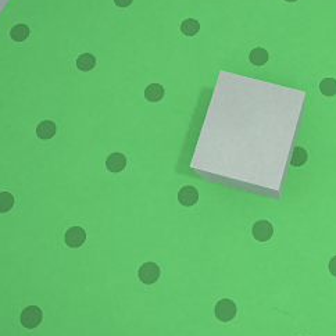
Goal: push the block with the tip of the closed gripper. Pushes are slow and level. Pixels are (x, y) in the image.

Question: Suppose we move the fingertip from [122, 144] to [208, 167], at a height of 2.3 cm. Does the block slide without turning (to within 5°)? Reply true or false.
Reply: false
